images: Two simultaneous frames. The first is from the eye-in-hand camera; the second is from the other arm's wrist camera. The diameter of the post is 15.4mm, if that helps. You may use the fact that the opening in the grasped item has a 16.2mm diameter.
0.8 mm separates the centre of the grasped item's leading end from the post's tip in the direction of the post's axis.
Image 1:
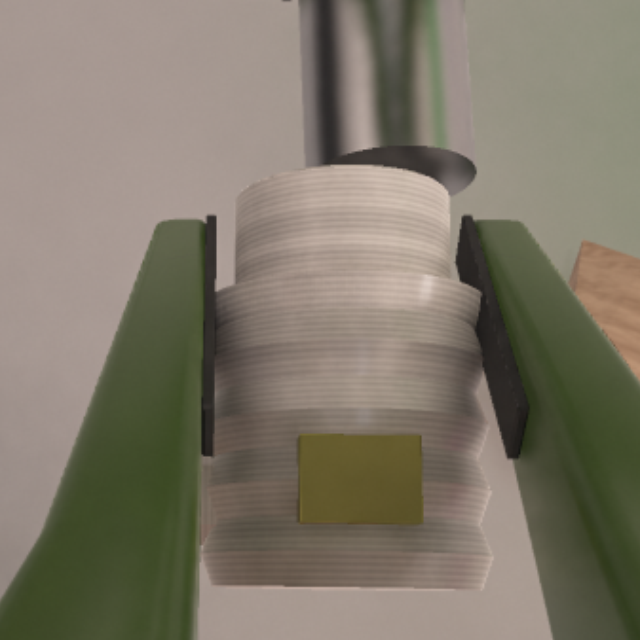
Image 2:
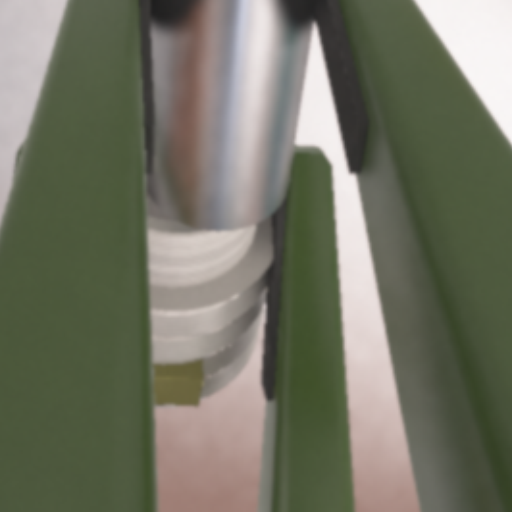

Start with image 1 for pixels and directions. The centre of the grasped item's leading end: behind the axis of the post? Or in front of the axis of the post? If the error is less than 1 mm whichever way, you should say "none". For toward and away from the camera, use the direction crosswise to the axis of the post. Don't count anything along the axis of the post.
Behind
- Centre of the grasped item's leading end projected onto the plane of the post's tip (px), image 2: (175, 154)
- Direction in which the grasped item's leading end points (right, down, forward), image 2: [-0.01, -0.63, -0.78]
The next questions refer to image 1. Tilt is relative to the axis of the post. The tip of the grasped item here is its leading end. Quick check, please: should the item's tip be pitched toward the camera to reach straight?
No
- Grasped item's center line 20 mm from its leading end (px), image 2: (164, 259)
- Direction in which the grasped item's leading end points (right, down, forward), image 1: [0.02, -0.99, 0.17]
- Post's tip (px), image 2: (215, 173)
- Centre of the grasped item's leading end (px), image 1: (340, 200)
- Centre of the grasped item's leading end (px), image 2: (175, 159)
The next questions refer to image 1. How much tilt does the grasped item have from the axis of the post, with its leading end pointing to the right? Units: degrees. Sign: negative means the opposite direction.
2
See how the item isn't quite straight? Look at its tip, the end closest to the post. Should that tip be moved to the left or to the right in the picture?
Left
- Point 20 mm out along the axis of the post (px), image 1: (401, 392)
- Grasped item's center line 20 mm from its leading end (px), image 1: (342, 410)
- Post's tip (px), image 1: (389, 180)
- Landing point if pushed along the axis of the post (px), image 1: (340, 192)
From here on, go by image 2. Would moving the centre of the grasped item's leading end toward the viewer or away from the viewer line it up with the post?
Toward
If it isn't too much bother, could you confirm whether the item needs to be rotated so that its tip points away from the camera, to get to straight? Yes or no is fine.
Yes
